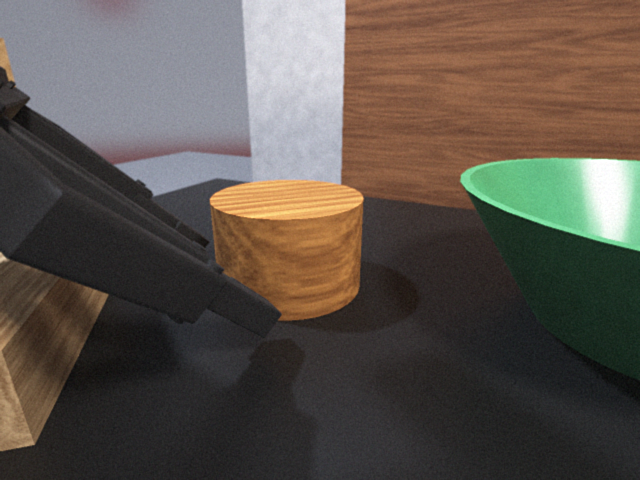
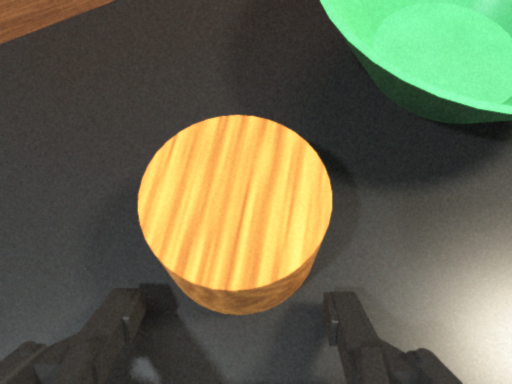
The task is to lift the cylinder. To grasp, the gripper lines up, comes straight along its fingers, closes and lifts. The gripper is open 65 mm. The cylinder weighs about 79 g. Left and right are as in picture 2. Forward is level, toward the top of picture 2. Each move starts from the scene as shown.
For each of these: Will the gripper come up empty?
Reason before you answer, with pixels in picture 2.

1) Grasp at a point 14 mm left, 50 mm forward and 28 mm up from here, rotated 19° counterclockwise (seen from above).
Open fingertips: (102, 169) and (278, 120)
Their height above the table: 38 mm
Way in: a finger hits the cylinder at (294, 133).
Answer: Yes

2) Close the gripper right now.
Open fingertips: (145, 299) and (322, 302)
Their height above the table: 11 mm
Way in: clear.
The fingers overlap it by 9 mm from their tips.
They only catch its edge, so the first finger pushes it aside.
Answer: Yes
